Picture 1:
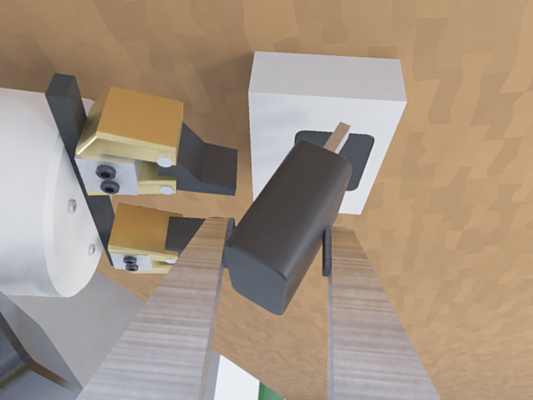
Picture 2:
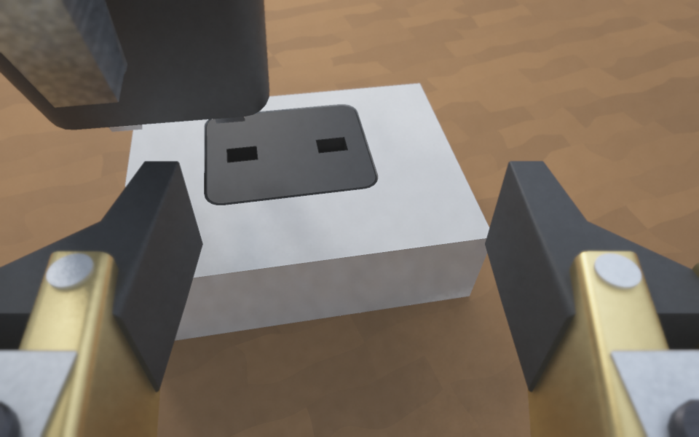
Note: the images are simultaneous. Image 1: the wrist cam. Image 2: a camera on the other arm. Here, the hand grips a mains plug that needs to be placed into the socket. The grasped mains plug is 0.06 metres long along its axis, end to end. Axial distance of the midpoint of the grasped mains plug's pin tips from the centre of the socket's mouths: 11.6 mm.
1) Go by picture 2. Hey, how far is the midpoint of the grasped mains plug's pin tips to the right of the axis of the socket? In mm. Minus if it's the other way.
-23
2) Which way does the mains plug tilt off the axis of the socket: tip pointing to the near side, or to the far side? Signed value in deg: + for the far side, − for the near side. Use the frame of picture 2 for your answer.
+26
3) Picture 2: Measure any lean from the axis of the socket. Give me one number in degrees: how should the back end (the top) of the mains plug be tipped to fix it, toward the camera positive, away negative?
-26°
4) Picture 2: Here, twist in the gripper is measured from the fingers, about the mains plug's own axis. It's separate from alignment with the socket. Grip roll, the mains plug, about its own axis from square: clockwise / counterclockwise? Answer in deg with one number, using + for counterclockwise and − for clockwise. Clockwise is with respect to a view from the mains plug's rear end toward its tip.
0
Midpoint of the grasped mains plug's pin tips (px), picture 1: [339, 149]
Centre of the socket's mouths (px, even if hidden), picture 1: [328, 163]
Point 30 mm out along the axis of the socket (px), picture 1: [329, 223]
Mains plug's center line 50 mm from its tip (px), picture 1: [271, 257]
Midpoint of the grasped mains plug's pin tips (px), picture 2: [179, 119]
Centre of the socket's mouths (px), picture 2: [287, 149]
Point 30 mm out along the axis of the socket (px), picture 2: [277, 35]
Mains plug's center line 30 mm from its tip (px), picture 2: [141, 35]
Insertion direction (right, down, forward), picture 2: [-0.02, 0.65, 0.76]
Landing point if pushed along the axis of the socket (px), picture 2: [190, 158]
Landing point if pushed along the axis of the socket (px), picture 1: [338, 126]
